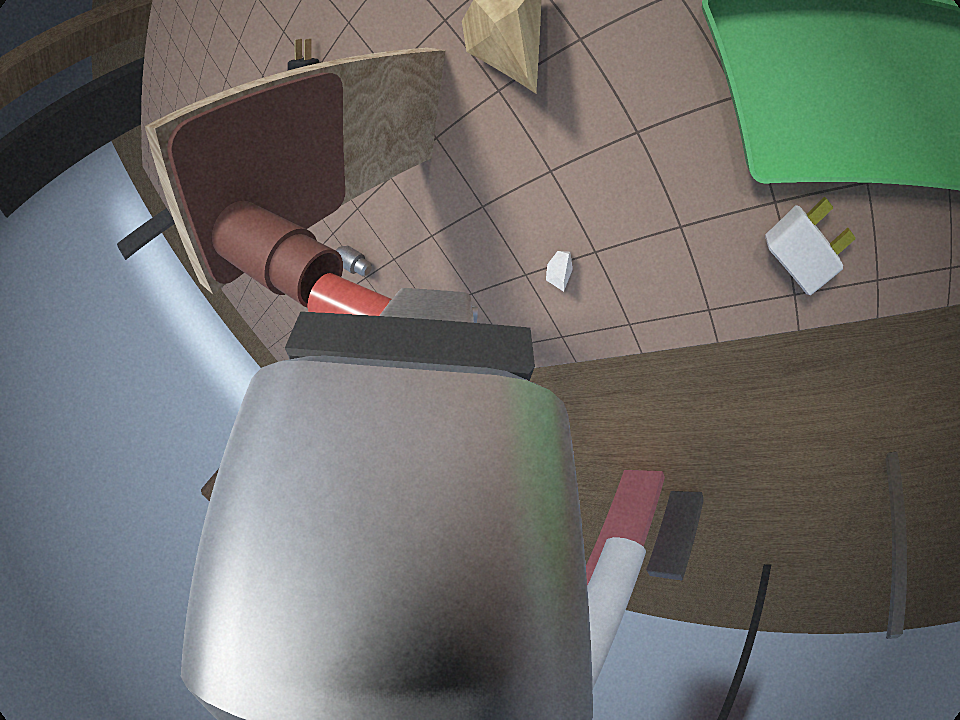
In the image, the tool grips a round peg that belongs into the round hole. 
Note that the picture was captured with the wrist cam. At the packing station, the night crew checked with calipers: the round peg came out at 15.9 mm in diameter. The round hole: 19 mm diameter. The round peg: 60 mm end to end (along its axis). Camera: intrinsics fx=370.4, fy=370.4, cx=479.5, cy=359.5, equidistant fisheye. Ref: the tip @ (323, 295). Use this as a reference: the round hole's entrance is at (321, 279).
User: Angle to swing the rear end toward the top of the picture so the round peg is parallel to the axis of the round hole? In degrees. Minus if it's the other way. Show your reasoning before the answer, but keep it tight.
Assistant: Tip at (323, 295)
10 mm back along its center line: (346, 306)
If it were straight, that would be at (344, 308)
The difference has a component of 2.9 px toward the top of the picture
At about 3.14 px/mm, that's 2.9 / 3.14 = 0.9 mm
Its rear end leans asin(0.9 / 10) = 5° that way, so its tip points toward the bottom of the picture
So: -5
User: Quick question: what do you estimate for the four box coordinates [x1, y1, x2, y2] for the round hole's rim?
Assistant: [300, 253, 340, 304]
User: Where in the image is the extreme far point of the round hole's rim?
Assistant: (334, 287)
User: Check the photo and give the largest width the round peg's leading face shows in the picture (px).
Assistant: 48 px
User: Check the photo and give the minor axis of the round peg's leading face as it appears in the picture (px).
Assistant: 25 px
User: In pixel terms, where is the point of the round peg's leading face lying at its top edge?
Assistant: (333, 274)
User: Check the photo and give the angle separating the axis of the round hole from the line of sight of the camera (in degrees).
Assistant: 52 degrees
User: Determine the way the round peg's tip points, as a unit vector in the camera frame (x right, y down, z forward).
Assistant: [-0.91, -0.41, 0.11]
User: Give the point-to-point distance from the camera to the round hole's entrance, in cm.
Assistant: 13.0 cm
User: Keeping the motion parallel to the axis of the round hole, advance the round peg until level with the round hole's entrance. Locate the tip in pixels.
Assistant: (313, 290)
